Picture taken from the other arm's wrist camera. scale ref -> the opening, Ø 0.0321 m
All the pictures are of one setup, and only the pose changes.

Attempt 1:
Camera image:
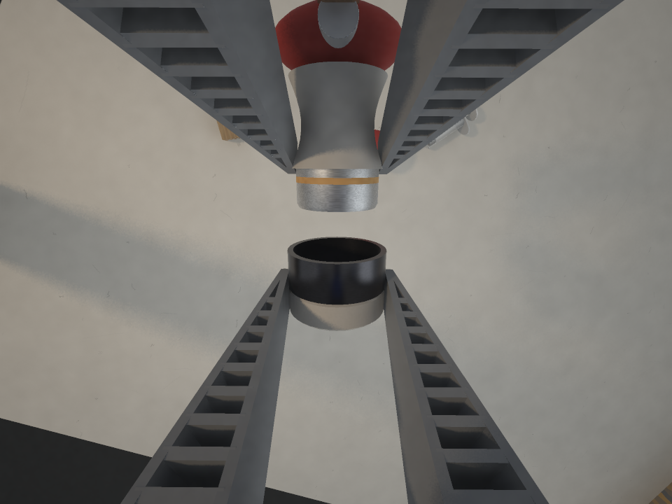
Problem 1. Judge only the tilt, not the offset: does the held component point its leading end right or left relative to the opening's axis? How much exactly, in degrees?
0 deg

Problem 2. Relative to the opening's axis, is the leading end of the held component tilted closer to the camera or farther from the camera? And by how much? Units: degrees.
0 deg

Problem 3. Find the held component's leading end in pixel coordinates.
(337, 206)

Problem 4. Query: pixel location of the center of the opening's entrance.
(337, 248)

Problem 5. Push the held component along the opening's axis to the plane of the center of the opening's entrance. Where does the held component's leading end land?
(337, 248)

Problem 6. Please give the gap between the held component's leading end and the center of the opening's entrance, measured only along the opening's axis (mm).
15.4 mm

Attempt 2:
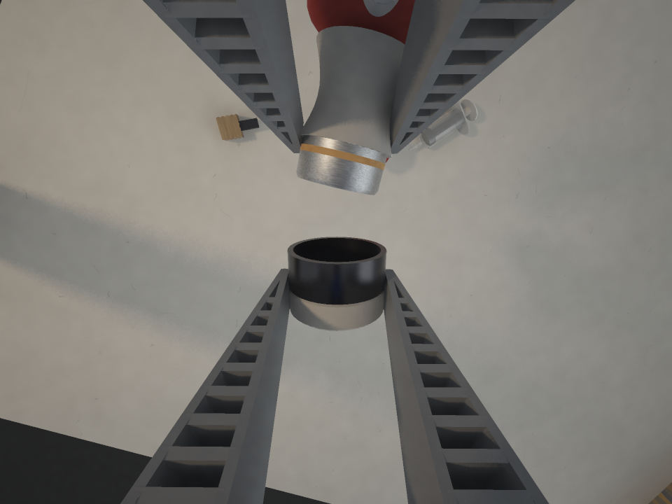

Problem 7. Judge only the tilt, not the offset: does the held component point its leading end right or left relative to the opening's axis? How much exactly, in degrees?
Left, 13 deg

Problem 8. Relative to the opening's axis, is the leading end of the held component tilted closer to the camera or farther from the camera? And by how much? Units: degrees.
Closer, 1 deg

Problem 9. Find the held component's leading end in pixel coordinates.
(336, 185)

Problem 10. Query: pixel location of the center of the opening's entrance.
(337, 248)

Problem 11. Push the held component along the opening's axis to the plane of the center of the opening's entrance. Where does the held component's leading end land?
(336, 249)

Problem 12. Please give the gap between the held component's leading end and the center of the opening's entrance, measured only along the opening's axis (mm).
22.7 mm

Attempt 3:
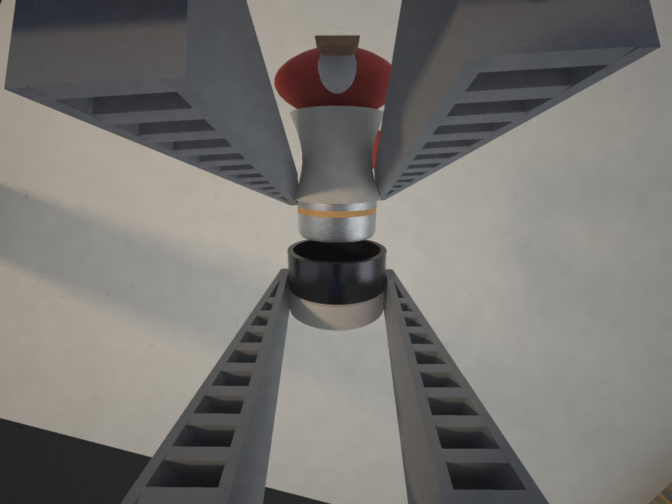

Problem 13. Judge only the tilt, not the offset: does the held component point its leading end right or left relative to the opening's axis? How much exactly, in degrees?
0 deg

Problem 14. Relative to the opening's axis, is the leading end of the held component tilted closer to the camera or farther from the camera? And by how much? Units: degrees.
0 deg

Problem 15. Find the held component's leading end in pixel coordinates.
(336, 233)

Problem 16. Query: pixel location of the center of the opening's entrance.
(337, 248)

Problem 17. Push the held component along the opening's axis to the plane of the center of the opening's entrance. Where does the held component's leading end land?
(336, 246)

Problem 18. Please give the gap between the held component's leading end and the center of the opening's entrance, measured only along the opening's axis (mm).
5.1 mm

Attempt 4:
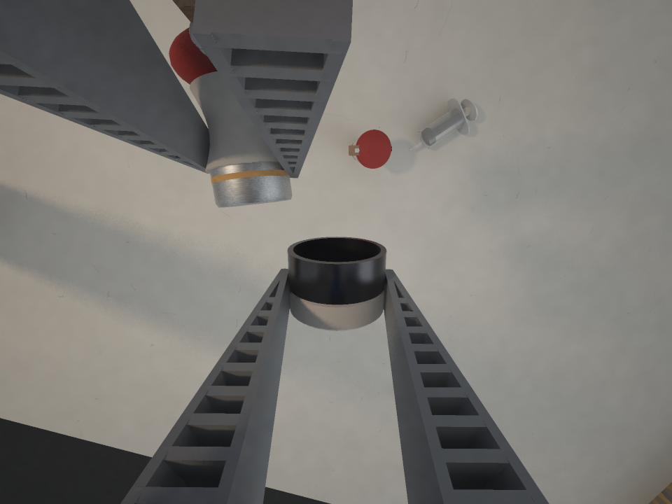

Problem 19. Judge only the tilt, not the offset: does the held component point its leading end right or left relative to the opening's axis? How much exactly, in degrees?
Right, 6 deg

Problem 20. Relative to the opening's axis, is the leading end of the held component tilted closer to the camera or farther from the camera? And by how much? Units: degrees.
Closer, 8 deg

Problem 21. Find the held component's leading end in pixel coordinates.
(255, 203)

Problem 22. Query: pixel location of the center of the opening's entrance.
(337, 248)

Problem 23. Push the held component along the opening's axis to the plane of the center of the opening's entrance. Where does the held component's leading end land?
(258, 242)

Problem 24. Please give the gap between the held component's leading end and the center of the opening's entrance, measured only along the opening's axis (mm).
15.2 mm

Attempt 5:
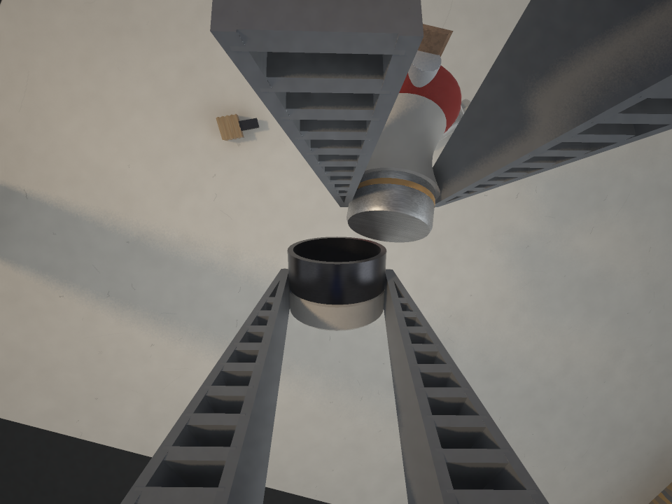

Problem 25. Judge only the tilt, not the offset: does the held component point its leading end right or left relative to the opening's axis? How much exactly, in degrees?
Left, 7 deg

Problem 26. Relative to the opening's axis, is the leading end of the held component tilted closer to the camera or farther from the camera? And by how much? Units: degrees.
Closer, 33 deg

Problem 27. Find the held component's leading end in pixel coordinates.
(387, 228)

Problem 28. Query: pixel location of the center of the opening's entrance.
(337, 248)

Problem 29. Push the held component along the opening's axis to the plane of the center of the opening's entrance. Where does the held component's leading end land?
(386, 255)

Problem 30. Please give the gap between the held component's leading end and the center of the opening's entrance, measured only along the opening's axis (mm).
9.4 mm

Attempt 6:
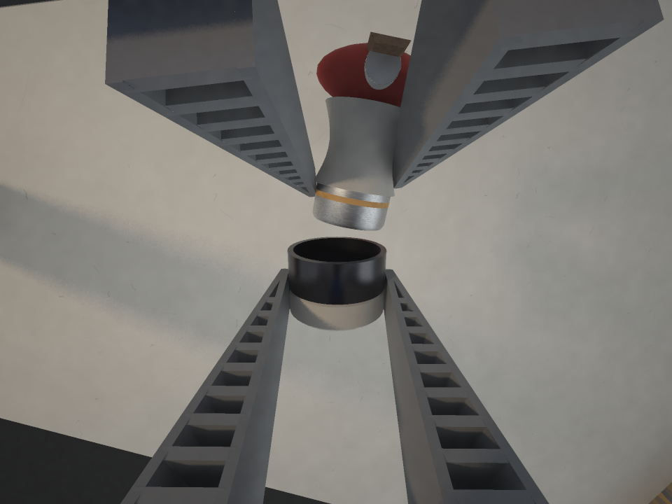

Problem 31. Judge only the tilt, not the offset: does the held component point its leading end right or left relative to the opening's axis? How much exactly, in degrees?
Left, 10 deg

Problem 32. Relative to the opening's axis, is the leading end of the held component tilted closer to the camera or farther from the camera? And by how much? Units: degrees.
0 deg

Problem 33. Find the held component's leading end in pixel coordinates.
(347, 221)

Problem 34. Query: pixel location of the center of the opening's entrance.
(337, 248)

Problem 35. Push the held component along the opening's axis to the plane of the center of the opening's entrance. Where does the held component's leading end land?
(347, 242)

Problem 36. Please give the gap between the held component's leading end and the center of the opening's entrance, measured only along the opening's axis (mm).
8.4 mm

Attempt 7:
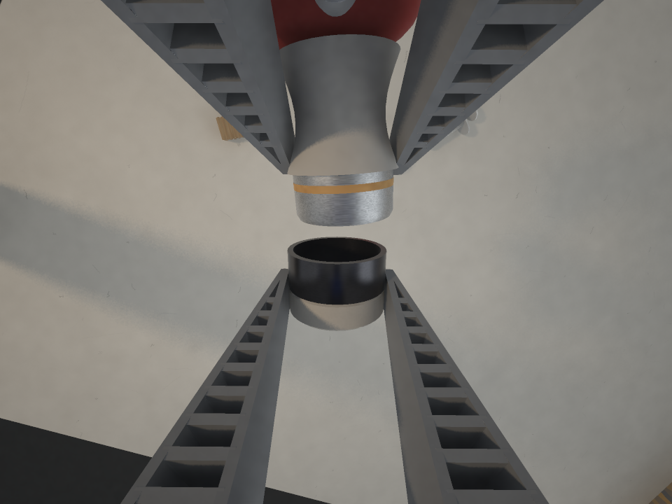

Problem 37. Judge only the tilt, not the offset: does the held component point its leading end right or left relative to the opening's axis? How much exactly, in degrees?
Right, 3 deg

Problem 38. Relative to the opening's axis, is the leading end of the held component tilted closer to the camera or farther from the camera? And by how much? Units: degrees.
Farther, 4 deg

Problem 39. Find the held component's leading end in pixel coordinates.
(344, 214)

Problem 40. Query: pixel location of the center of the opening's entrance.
(337, 248)

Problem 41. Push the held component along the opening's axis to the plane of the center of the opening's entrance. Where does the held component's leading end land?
(344, 263)

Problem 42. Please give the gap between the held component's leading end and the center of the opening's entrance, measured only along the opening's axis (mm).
15.3 mm

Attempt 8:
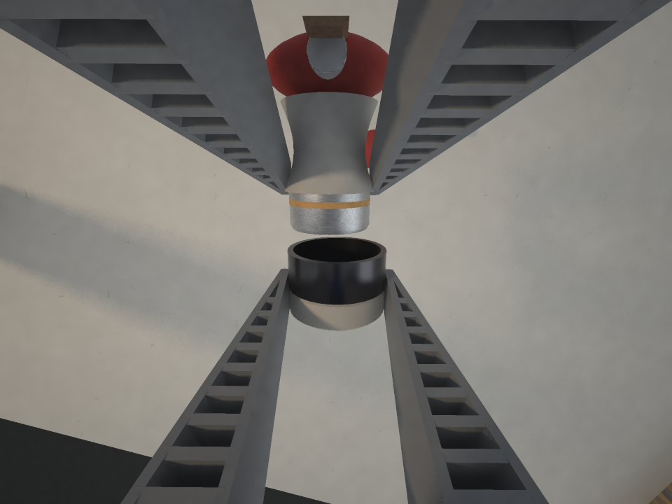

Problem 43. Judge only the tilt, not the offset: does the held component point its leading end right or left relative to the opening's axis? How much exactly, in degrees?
0 deg

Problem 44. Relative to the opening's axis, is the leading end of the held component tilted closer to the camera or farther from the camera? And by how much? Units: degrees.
0 deg

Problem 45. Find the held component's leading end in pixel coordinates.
(329, 226)

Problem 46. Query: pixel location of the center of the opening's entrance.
(337, 248)

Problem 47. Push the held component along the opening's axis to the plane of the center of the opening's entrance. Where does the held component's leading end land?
(329, 248)

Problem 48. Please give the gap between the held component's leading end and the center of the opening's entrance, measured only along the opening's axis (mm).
8.1 mm
